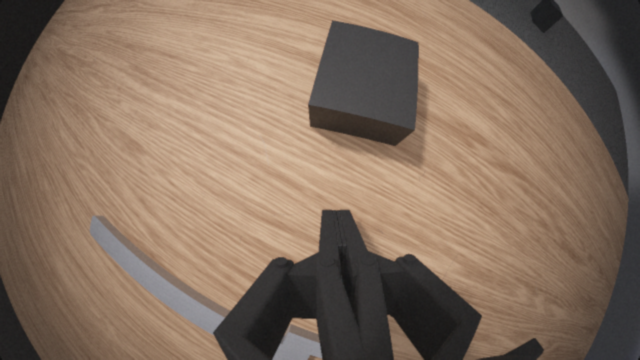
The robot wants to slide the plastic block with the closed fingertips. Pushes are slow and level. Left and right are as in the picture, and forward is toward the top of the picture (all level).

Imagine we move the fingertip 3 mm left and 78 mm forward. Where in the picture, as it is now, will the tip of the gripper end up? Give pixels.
[328, 96]

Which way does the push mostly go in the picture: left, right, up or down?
up

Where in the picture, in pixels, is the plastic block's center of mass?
[365, 81]

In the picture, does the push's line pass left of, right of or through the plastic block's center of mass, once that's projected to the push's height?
Left of it

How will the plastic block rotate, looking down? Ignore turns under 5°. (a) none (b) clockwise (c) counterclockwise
b
